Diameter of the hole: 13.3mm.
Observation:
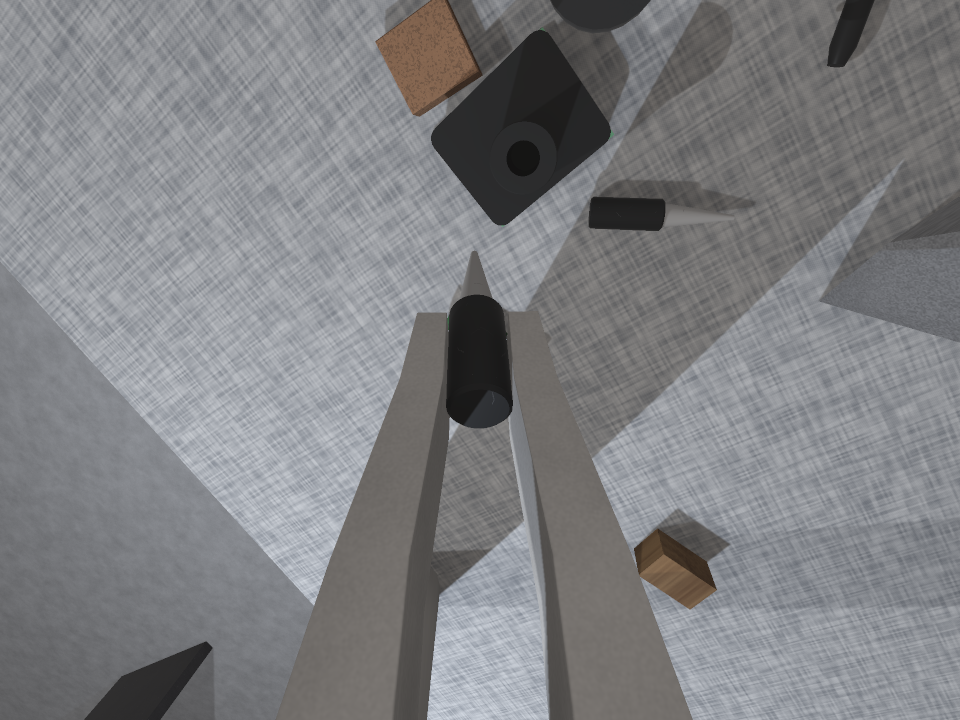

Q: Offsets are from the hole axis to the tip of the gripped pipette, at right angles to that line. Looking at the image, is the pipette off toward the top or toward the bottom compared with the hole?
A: It's off toward the bottom of the image.
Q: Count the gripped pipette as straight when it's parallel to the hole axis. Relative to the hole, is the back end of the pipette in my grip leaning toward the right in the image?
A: Yes
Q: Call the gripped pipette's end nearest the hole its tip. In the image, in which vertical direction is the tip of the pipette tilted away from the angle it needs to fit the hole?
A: Up
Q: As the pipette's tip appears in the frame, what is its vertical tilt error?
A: Tip tilted up
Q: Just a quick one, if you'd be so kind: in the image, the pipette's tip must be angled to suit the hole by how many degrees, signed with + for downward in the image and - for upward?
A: +17°
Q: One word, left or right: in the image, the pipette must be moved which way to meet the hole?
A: right
